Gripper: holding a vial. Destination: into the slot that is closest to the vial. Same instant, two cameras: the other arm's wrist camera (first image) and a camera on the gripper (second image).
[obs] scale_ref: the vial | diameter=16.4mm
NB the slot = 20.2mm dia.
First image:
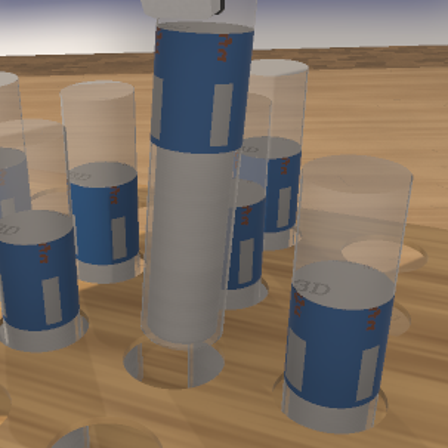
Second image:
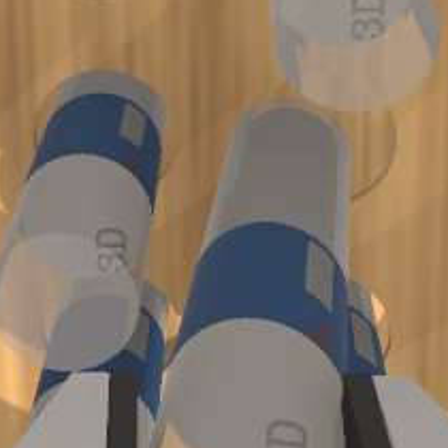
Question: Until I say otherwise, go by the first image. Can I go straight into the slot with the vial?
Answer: No. Tilt the vial's tail end 3.8° to the left and 4.2° toward the viewer, pivoting on its tip. Shift the vial 1.5 mm to the left and 4.5 mm toward the viewer. Then push it straight in.
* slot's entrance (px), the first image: (173, 357)
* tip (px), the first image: (181, 331)
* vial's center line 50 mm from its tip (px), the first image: (200, 80)
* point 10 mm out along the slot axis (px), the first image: (173, 315)
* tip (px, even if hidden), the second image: (289, 151)
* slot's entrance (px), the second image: (323, 140)
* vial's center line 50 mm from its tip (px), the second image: (261, 348)
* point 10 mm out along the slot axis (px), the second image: (328, 171)
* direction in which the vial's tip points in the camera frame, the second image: [0.16, -0.20, 0.97]
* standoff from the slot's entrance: 3.2 mm
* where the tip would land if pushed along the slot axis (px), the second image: (288, 141)
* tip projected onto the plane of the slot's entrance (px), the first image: (181, 345)

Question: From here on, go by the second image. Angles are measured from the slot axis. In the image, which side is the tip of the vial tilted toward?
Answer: Right
